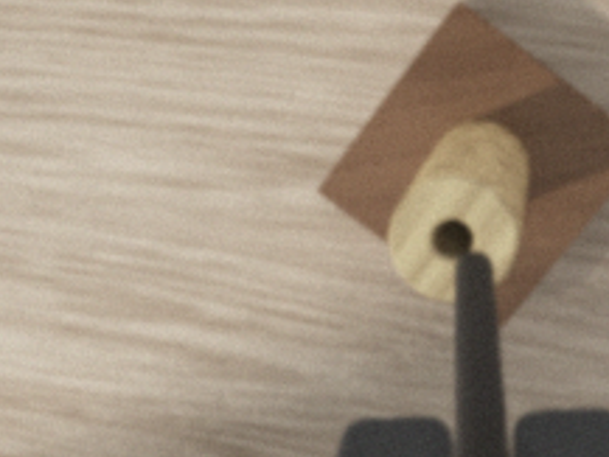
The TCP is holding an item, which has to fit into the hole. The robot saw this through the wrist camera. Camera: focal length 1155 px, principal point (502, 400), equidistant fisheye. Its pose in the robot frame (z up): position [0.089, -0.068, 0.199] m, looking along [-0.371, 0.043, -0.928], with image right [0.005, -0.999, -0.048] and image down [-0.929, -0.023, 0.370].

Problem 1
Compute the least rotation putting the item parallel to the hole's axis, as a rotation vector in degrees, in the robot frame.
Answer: [-5, 5, 0]
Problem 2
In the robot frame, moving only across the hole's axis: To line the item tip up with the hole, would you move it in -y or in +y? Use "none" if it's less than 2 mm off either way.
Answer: +y
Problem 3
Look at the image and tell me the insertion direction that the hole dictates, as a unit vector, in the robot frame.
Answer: [0.00, 0.00, -1.00]
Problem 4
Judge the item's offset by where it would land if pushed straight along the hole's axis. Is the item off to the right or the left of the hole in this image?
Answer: The right
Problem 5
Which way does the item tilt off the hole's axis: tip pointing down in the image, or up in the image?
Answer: up
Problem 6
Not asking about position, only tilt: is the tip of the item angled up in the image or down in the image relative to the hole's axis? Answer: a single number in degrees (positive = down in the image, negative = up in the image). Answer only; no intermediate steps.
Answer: -5
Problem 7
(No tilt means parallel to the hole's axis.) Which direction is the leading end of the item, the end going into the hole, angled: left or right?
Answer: left
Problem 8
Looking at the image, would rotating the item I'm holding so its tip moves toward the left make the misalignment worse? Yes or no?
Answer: Yes
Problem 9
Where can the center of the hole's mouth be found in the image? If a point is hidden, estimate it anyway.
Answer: (453, 240)
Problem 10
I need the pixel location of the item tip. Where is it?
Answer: (474, 267)
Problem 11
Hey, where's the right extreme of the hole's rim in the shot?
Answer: (474, 240)
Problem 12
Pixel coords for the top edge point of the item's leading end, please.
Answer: (474, 249)
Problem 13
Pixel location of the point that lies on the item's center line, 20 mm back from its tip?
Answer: (477, 335)
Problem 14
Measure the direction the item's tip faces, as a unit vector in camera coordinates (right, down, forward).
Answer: [-0.04, -0.45, 0.89]
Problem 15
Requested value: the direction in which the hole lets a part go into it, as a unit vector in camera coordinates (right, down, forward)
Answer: [0.05, -0.37, 0.93]
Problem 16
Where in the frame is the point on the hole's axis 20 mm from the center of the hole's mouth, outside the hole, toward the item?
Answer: (436, 283)
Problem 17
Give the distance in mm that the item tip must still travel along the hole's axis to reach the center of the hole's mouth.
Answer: Hard to tell from nearly end-on: probably 0 to 15 mm. A side view would help.
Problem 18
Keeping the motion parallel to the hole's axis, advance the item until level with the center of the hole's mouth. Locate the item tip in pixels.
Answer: (480, 245)
